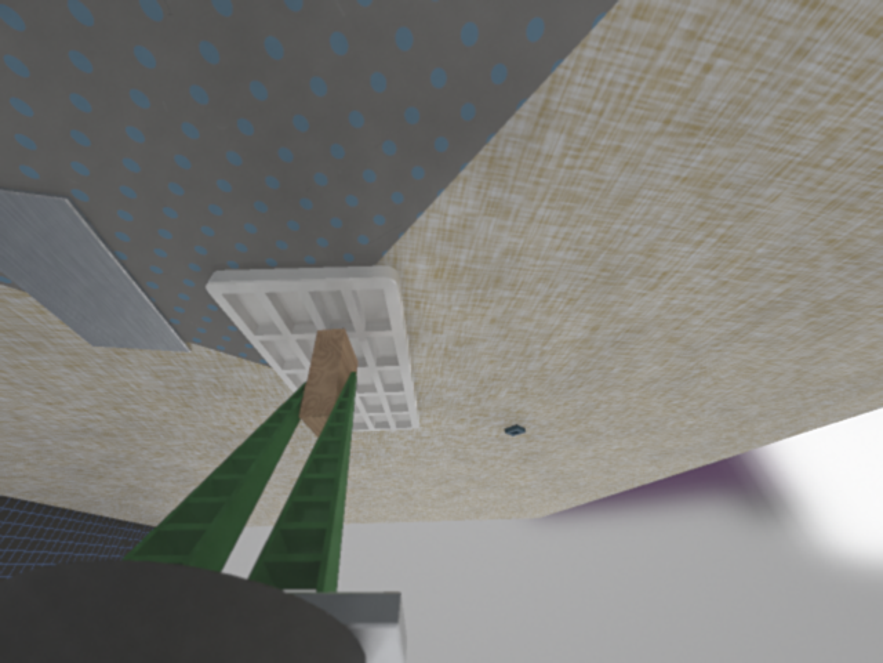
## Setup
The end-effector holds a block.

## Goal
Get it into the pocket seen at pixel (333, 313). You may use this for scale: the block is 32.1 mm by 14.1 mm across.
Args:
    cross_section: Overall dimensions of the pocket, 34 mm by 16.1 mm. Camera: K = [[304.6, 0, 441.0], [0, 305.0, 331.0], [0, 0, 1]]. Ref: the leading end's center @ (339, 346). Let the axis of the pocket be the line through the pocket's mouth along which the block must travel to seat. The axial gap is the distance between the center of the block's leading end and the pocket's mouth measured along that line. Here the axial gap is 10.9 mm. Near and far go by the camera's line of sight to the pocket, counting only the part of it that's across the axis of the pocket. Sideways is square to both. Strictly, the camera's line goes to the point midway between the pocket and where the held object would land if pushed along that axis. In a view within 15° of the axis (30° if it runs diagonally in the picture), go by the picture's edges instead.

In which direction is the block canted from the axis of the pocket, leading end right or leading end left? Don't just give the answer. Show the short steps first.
Leading end at (339, 346)
30 mm back along its center line: (332, 395)
If it were straight, that would be at (329, 396)
The difference has a component of 2.4 px right
At about 2.11 px/mm, that's 2.4 / 2.11 = 1.1 mm
Its rear end leans asin(1.1 / 30) = 2° that way, so its leading end points left
So: Left
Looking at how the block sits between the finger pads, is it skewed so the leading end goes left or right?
Left
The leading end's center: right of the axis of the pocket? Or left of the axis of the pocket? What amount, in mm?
6.4 mm right
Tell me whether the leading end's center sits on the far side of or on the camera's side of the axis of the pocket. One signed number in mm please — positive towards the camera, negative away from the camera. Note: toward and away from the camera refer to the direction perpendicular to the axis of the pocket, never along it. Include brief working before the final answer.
Leading end at (339, 346), pocket at (333, 313)
Gap along the axis ≈ 10.9 mm
Pushed straight in, it lands at (342, 331)
Its miss has a component of 16.0 px away from the camera
Scale that way ≈ 1.1 px/mm
Offset = 16.0 / 1.1 = 14.5 mm
So: -14.5
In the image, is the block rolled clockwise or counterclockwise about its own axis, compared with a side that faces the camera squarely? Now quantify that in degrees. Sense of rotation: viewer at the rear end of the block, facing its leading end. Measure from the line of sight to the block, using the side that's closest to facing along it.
19 deg counterclockwise
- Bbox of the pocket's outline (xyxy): [307, 290, 355, 333]
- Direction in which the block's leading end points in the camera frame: [-0.09, -0.78, 0.62]
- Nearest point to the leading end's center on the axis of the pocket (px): (330, 329)
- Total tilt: 3 deg
